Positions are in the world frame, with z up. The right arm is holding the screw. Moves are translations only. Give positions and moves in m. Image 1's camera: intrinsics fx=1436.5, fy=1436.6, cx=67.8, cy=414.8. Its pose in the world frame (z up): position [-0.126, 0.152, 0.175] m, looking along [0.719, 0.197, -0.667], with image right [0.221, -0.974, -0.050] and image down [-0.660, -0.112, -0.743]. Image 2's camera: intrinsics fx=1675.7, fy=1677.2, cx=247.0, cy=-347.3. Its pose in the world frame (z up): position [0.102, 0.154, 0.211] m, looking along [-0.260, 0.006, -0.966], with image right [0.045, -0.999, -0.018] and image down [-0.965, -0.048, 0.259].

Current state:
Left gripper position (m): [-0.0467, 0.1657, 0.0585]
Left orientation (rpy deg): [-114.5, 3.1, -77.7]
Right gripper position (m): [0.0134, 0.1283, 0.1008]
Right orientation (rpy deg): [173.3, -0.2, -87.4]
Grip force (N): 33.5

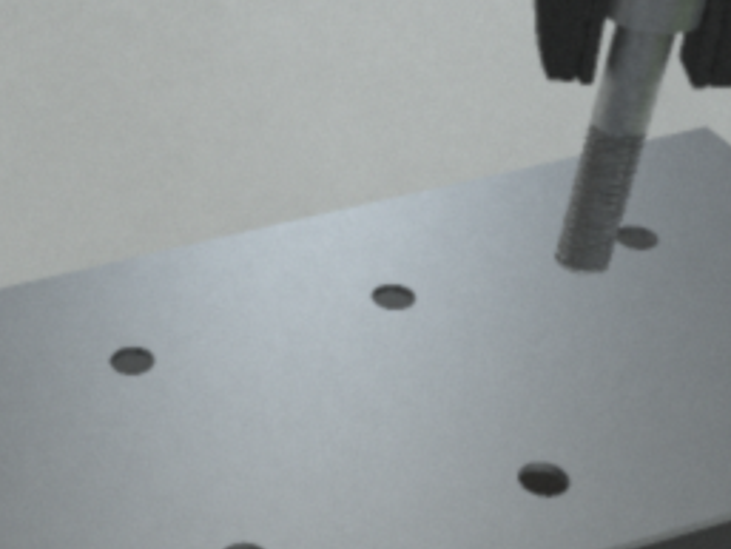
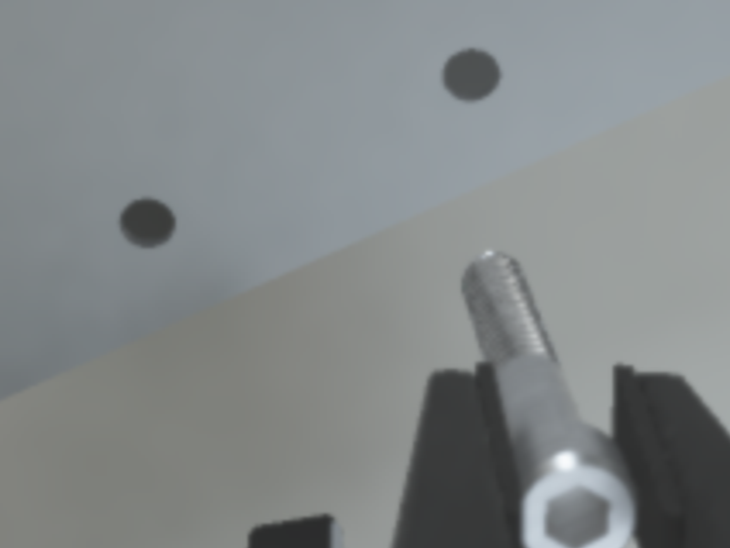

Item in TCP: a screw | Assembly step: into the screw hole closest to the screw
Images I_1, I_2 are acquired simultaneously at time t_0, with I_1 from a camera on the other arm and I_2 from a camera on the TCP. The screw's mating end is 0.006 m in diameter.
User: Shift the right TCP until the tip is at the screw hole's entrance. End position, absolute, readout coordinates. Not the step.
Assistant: [0.0149, 0.1265, 0.0665]

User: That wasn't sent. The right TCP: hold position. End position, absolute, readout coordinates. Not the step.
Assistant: [0.0134, 0.1283, 0.1008]
